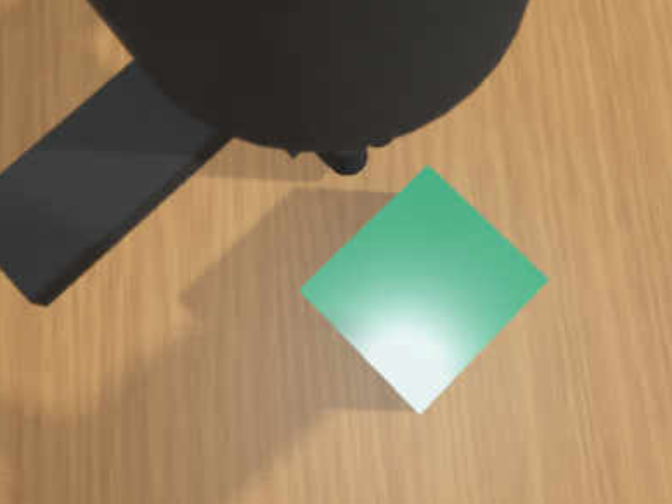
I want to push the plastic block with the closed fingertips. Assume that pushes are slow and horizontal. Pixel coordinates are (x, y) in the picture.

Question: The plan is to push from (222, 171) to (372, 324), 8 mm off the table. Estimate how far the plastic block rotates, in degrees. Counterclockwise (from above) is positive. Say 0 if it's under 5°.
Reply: 28
